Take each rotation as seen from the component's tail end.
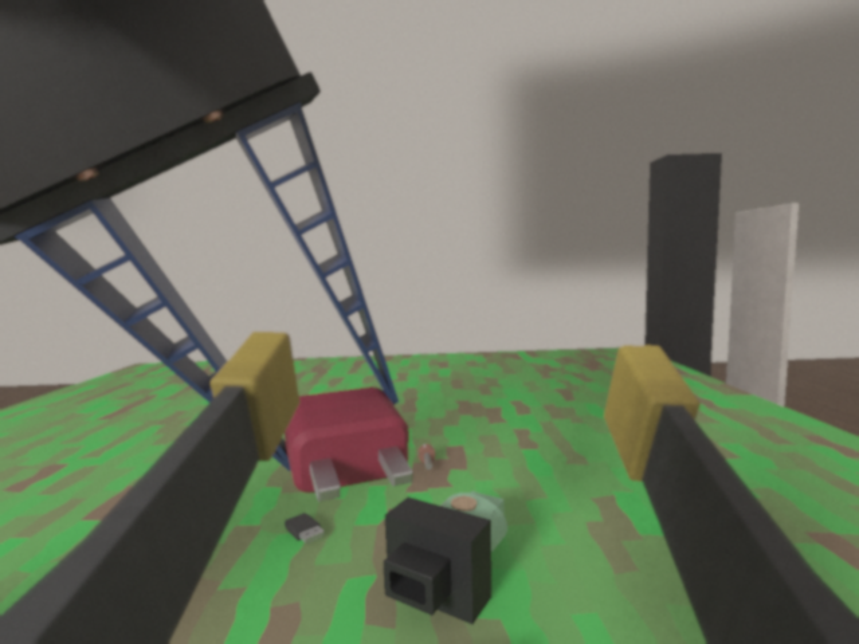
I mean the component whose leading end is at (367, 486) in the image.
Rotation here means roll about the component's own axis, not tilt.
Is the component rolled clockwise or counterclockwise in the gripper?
Counterclockwise
